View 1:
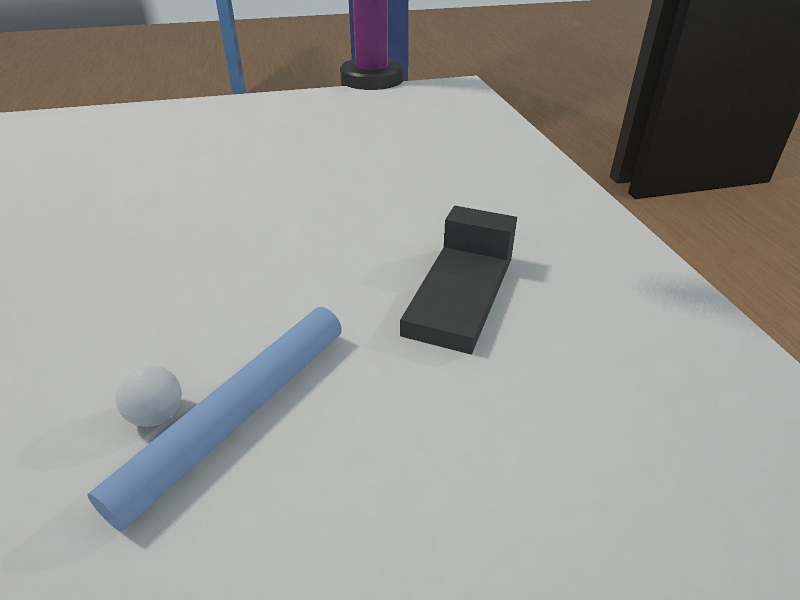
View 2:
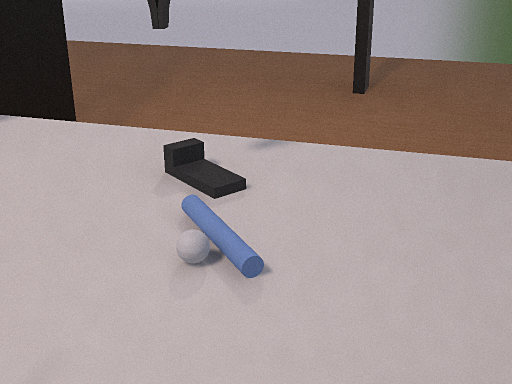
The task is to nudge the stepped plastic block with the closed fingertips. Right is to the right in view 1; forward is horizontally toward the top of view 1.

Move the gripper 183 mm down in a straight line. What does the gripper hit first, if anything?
The stepped plastic block
